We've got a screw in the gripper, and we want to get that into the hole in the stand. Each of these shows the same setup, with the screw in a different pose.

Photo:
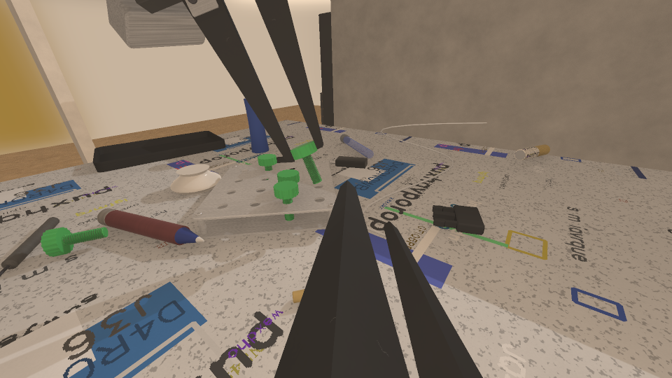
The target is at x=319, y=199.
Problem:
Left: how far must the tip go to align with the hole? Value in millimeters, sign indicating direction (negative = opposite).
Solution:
-1

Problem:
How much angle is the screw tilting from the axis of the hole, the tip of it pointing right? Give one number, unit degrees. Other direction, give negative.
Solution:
19.4

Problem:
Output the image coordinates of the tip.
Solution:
x=317, y=182

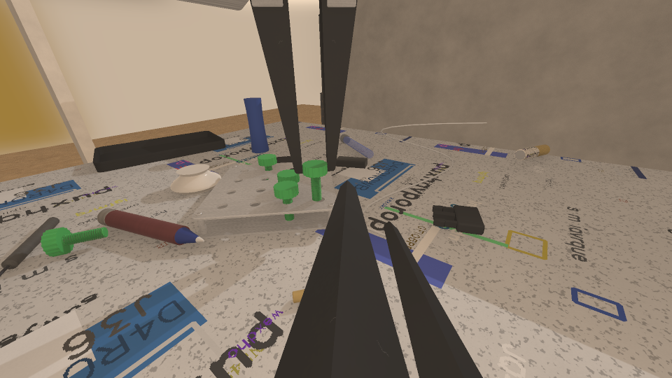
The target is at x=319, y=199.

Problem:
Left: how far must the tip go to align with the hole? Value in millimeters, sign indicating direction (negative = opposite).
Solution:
-2

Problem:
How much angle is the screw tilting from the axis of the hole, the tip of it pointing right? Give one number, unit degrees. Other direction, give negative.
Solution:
-0.1

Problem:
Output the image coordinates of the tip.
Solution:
x=316, y=199

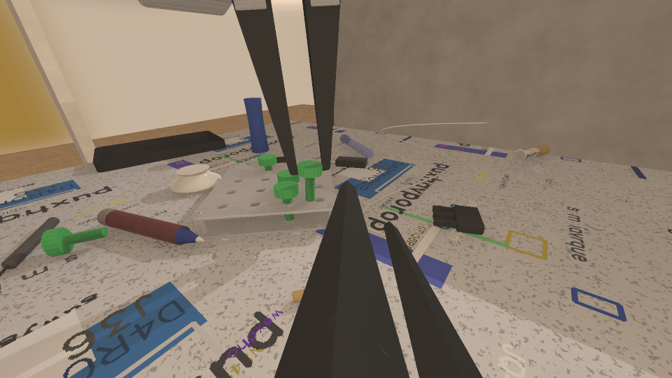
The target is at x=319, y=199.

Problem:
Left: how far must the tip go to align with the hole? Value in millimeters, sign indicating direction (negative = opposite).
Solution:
-8

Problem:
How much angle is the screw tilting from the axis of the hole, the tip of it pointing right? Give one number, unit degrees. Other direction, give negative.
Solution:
-3.2

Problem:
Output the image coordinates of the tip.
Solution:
x=310, y=199

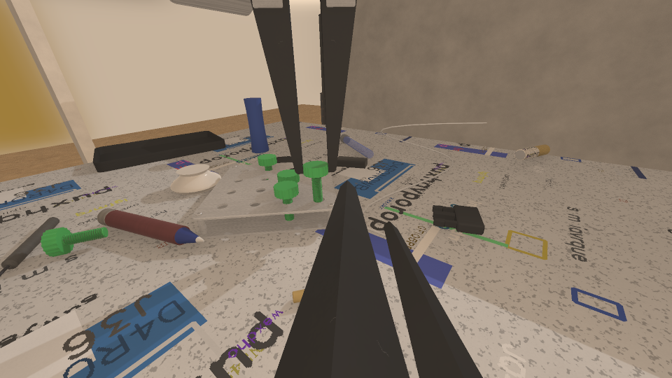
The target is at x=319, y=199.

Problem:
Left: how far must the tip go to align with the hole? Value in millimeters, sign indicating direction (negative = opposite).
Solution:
-1

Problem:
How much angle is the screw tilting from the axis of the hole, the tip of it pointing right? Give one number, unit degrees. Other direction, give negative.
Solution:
0.8

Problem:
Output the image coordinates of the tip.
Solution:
x=318, y=200

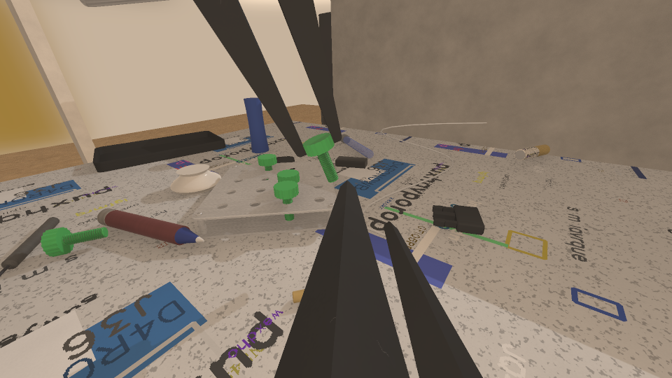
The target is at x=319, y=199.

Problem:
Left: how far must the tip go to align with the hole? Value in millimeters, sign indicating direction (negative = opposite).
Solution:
11

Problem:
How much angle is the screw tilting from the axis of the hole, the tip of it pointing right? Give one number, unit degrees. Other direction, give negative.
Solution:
19.1

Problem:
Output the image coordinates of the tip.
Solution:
x=333, y=179

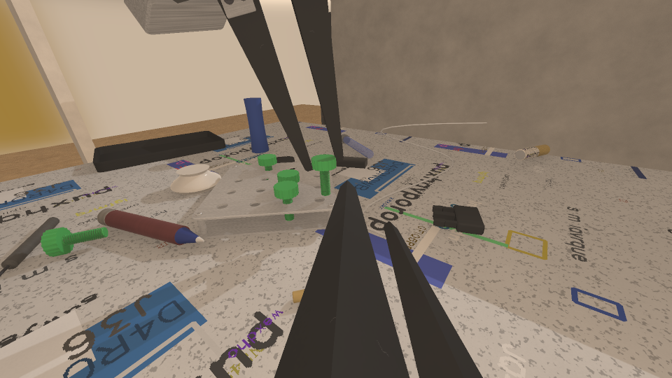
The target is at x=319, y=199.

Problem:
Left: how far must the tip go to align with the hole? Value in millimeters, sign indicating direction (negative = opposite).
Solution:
5

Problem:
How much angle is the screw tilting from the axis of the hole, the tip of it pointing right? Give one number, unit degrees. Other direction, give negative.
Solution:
0.8

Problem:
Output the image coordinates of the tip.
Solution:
x=325, y=193
